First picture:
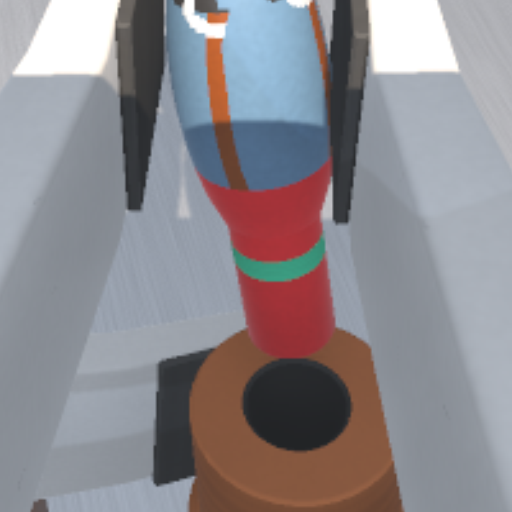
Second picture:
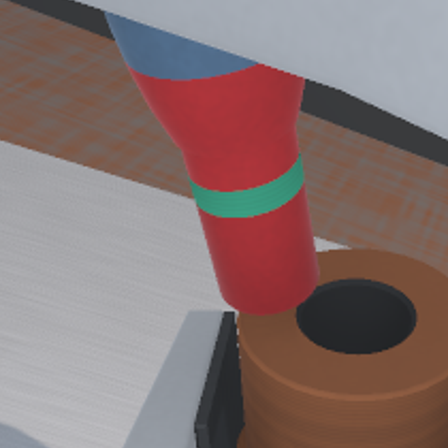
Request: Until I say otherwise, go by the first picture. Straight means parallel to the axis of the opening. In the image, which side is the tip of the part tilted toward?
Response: Right
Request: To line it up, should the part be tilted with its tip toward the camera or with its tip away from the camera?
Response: Tilt it 6° with its tip away from the camera.
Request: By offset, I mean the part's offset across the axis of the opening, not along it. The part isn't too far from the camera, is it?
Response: Yes, it is.
